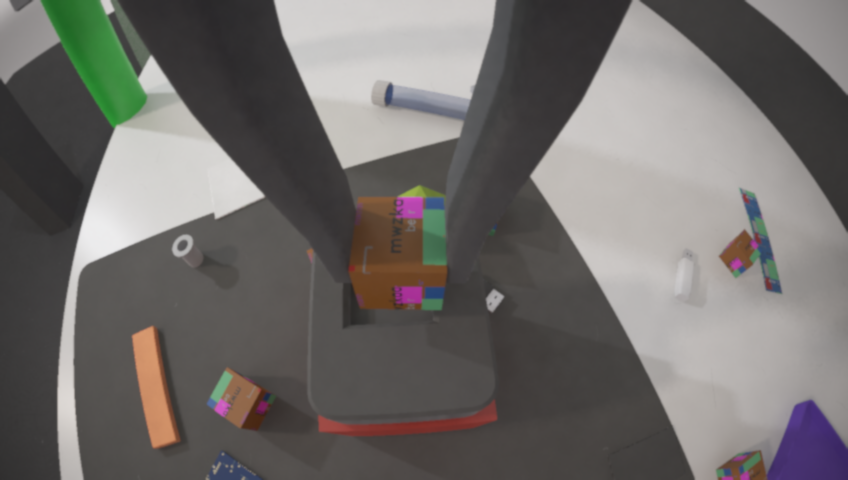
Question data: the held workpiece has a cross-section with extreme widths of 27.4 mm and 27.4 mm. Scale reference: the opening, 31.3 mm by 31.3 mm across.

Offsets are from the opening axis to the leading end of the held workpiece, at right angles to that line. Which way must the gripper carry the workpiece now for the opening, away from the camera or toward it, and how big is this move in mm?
Away from the camera, 2.1 mm.
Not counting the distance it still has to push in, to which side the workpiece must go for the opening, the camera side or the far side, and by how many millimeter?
To the far side, 2.1 mm.
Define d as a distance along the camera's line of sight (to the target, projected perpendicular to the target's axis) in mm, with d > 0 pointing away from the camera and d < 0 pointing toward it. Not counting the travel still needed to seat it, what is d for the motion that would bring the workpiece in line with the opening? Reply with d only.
2.1
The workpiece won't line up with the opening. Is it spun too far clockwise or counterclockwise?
It's spun 5° too far clockwise.
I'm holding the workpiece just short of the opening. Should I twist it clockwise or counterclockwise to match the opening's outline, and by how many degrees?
Counterclockwise, 5 degrees.
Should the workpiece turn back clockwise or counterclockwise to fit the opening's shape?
counterclockwise
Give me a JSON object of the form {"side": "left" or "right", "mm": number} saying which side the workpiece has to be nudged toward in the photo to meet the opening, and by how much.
{"side": "left", "mm": 5.3}
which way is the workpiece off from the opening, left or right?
right
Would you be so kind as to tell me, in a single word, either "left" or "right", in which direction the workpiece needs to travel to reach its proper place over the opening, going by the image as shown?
left
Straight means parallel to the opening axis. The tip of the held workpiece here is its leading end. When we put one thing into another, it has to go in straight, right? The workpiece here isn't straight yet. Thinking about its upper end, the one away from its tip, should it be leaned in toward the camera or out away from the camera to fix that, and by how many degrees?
In toward the camera, 3 degrees.
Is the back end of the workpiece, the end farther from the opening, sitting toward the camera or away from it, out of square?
Away from it
